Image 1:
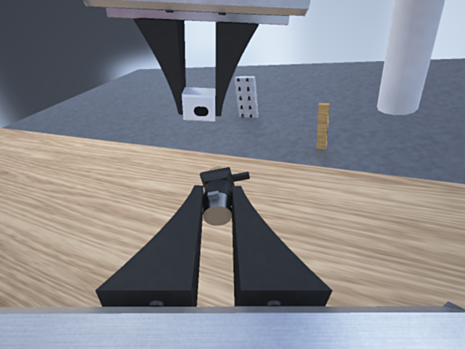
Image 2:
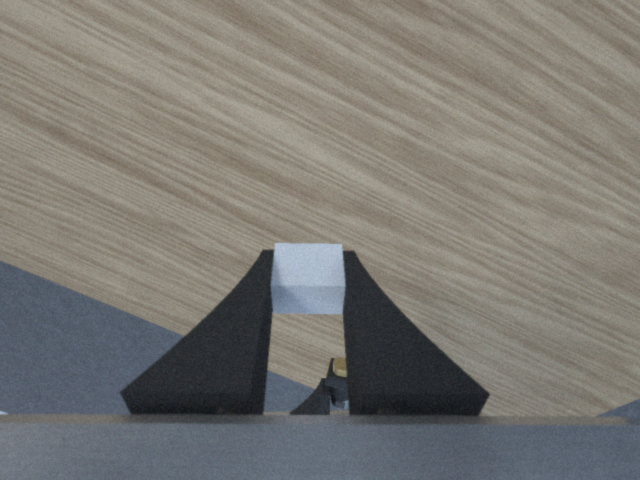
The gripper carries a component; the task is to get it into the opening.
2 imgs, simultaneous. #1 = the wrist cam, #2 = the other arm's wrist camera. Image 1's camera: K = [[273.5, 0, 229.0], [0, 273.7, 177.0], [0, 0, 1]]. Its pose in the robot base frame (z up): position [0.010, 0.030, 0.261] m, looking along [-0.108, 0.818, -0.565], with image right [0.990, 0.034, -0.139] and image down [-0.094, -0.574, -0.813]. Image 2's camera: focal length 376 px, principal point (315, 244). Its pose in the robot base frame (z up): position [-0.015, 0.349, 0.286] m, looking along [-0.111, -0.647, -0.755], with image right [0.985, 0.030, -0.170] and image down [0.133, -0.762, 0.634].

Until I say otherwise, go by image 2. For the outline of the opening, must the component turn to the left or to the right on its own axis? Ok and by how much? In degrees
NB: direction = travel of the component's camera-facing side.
14.3 degrees right

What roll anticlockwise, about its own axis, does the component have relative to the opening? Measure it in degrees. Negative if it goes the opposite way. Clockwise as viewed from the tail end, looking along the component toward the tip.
14.3

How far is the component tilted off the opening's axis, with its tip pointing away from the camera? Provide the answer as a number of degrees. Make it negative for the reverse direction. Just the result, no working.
1.5

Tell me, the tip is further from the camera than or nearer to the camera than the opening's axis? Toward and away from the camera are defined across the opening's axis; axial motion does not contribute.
further

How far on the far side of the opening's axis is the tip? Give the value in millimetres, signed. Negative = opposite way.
9

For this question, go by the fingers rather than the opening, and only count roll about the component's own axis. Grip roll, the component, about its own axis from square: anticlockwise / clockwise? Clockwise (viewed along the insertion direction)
anticlockwise

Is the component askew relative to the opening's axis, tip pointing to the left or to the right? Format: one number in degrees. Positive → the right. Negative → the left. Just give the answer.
-3.1

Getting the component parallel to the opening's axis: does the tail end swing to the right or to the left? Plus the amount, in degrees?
3.1 degrees left
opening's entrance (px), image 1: (201, 111)
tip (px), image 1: (218, 171)
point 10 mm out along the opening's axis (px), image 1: (199, 116)
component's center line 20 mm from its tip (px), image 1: (217, 192)
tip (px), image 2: (343, 364)
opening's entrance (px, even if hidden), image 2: (312, 290)
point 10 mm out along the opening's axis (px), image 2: (312, 305)
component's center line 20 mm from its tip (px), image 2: (342, 382)
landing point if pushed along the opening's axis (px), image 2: (355, 277)
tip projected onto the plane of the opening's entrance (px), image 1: (223, 120)
